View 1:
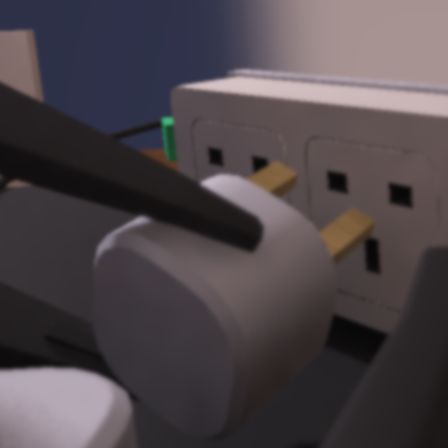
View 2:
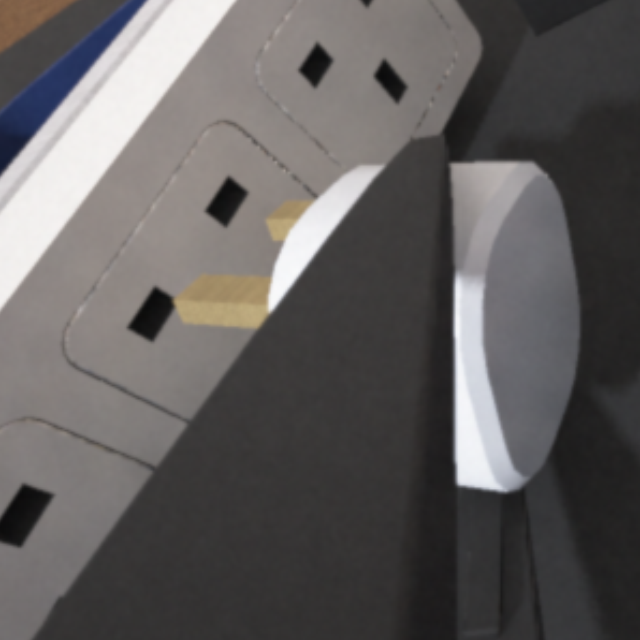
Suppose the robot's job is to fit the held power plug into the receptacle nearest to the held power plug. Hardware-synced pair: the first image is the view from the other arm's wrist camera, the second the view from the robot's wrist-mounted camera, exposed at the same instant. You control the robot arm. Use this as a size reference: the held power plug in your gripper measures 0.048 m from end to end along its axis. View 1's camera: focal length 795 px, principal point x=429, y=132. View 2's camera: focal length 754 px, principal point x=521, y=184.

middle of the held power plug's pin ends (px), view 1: x=317, y=227
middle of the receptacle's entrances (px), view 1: x=370, y=226
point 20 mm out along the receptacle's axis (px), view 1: x=306, y=249
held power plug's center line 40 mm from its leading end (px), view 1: x=191, y=320
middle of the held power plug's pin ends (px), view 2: x=257, y=305
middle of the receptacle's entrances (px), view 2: x=232, y=283
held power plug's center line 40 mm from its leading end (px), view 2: x=484, y=318
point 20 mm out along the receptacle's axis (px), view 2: x=306, y=298
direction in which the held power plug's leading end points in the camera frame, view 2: [-0.94, 0.01, 0.35]
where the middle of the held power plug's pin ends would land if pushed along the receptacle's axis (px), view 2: x=209, y=294
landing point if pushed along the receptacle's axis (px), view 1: x=359, y=213
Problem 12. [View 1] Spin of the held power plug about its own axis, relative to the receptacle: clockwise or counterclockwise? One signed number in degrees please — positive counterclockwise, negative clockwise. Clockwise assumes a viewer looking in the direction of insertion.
-27
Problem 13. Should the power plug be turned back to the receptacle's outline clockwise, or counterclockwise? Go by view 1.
counterclockwise
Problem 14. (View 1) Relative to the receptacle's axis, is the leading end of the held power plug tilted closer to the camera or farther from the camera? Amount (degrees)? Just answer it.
farther, 6°
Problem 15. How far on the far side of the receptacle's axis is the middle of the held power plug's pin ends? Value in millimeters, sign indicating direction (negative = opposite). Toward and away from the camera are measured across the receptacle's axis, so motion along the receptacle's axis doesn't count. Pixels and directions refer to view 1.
+2
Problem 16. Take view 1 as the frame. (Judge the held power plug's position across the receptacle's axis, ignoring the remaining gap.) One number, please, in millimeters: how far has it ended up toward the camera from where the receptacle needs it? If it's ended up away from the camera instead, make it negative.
-2 mm
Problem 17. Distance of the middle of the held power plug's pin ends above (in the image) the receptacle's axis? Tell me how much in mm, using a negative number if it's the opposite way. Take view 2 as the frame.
-3
